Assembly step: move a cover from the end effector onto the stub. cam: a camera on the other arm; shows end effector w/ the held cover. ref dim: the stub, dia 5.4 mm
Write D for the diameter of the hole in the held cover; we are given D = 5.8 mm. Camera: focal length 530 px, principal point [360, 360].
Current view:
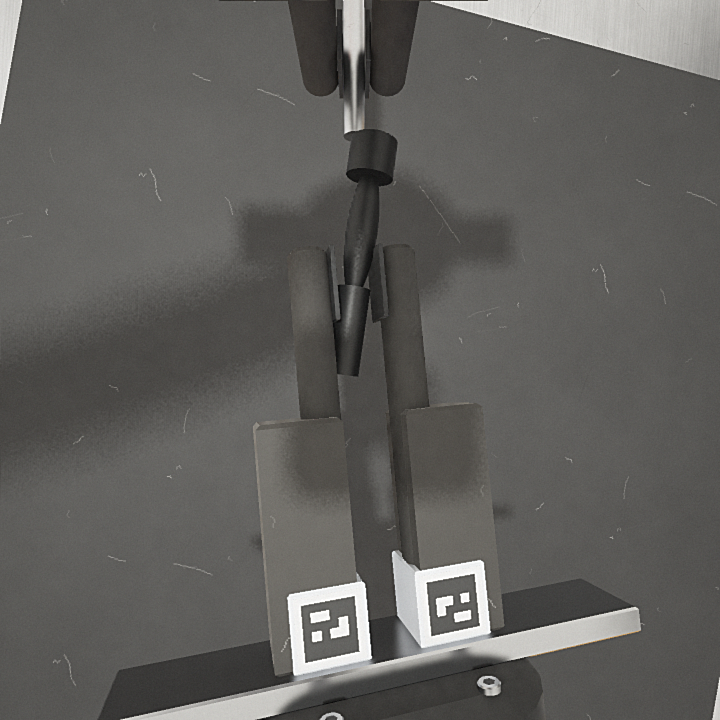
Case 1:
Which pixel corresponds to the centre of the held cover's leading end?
[374, 139]
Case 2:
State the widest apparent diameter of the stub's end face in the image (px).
21
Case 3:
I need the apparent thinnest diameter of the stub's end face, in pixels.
11
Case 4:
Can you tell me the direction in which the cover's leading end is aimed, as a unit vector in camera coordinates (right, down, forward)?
[0.14, -0.99, 0.02]
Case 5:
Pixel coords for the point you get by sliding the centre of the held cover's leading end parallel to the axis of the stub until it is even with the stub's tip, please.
[374, 135]
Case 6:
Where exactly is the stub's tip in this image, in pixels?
[354, 136]
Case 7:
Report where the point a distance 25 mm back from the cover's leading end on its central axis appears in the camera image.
[360, 238]
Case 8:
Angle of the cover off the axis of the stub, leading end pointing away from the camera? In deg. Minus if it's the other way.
-4
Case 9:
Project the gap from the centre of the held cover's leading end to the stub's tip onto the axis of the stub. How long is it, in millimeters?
1.1 mm
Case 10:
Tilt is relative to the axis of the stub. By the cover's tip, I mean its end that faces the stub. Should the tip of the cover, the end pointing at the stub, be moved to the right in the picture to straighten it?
No
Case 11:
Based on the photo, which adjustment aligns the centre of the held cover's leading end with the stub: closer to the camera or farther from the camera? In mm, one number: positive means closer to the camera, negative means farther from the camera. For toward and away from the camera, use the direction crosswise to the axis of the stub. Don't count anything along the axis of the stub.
-0.4
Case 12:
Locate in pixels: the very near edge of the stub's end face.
[354, 130]
